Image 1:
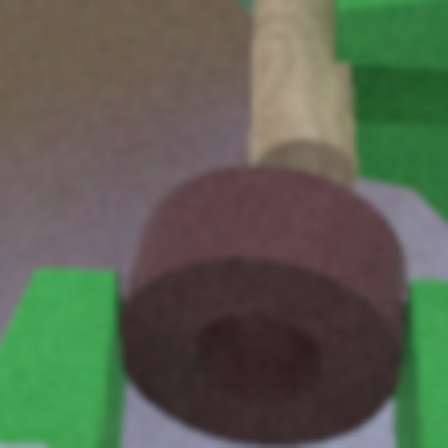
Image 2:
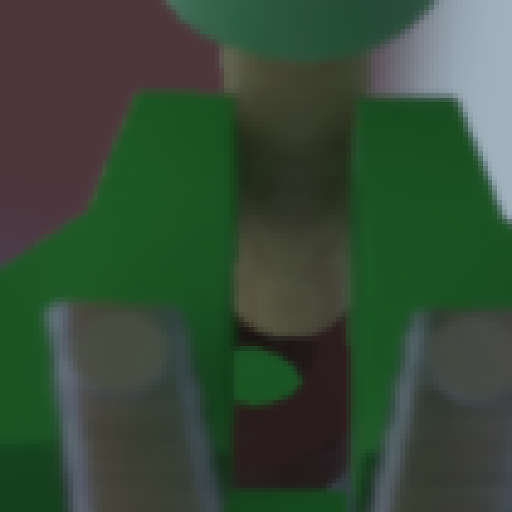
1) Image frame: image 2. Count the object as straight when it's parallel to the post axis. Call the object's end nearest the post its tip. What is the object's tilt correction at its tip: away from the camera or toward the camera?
The tip needs 6° away from the camera.
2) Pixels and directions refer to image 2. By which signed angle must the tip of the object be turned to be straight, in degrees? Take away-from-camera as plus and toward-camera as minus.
+6°
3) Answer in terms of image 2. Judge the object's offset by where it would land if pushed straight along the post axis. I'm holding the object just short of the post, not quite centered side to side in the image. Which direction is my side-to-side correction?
Rightward.
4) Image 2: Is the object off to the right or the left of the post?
It's off to the left.
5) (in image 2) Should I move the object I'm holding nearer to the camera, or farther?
I should move it nearer.
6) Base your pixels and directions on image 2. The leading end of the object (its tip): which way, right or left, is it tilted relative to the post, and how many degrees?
Right, 2°
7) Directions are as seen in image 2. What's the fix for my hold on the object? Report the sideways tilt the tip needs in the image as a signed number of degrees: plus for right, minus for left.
-2°
